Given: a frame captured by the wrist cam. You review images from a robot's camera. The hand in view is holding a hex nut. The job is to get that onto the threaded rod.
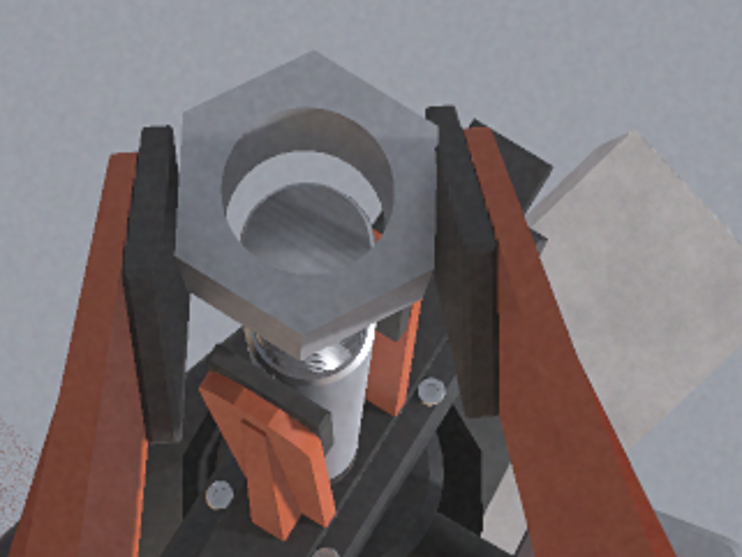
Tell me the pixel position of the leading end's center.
(305, 227)

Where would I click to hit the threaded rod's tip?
(306, 246)

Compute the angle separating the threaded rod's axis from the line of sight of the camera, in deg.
15 degrees

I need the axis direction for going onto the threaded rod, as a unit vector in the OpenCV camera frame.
[-0.05, 0.17, 0.98]

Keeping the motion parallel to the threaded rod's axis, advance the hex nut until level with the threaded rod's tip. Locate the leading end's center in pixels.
(306, 248)

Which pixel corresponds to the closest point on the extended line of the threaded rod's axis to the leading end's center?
(306, 224)
